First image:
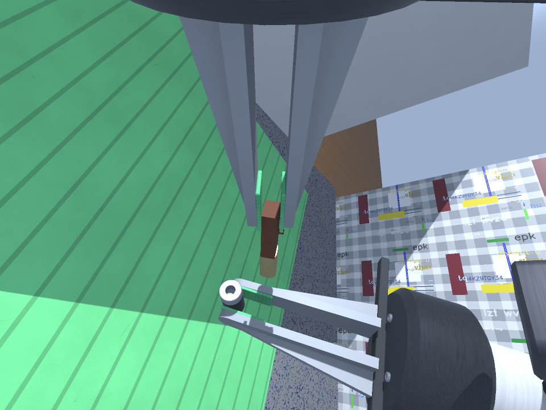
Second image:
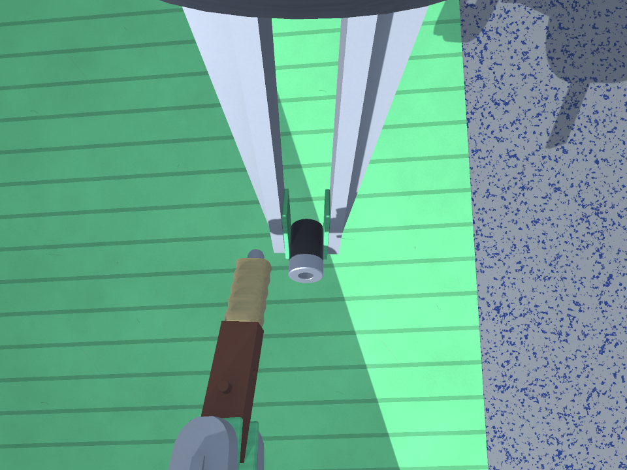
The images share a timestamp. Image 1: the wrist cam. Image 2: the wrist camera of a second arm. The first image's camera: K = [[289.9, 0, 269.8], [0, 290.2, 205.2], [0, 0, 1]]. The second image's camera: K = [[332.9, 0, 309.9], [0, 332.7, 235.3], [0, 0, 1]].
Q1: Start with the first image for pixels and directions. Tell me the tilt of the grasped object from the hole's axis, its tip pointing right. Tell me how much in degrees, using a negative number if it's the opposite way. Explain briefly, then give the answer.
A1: Tip at [268, 273]
50 mm back along its center line: [270, 225]
If it were straight, that would be at [266, 228]
The difference has a component of 4.6 px right
At about 1.91 px/mm, that's 4.6 / 1.91 = 2.4 mm
Its tail end leans asin(2.4 / 50) = 3° that way, so its tip points left
So: -3

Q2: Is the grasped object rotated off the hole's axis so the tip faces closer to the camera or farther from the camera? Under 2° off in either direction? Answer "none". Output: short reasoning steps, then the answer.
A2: If it were straight, the grasped object would be seen about 27° from end-on
It's seen about 30° from end-on
Its tail end leans 30 - 27 = 3° farther from the camera, so its tip points closer to the camera
So: closer

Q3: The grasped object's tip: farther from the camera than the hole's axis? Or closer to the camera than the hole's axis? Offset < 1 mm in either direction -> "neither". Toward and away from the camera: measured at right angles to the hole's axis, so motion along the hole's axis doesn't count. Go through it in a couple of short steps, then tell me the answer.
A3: The first image: tip at [268, 273], hole at [230, 290]
The second image: tip at [256, 252], hole at [305, 276]
Let g be the gap along the axis, d the offset away from the first image's camera, and s the offset to the right in the first image
s ≈ 25.3 mm
In the first image it looks 2.6 mm out along the axis: 0.43 g + 0.89 d - 0.14 s = 2.6
In the second image it looks -8.0 mm out along the axis: 0.9 g + 0.21 d - 0.38 s = -8.0
Solving: g = 0.2 mm, d = 6.8 mm
So: farther

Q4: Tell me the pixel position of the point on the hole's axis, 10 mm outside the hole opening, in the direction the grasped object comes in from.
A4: [228, 282]

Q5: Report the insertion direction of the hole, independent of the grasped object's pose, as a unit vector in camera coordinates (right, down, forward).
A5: [0.01, 0.65, 0.76]

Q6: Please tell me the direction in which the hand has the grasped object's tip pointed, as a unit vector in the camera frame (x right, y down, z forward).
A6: [-0.03, 0.68, 0.73]

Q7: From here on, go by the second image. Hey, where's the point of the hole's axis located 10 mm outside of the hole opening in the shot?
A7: [305, 299]

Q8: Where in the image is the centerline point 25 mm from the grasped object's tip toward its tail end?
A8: [244, 319]

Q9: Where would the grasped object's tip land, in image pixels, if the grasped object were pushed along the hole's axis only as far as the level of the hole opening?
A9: [256, 251]

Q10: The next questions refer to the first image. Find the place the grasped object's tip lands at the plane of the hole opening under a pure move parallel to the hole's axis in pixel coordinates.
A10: [268, 273]

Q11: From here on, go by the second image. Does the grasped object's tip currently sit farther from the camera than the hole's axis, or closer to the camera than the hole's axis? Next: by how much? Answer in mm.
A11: 17.6 mm closer

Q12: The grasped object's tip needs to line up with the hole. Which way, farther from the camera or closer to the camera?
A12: farther
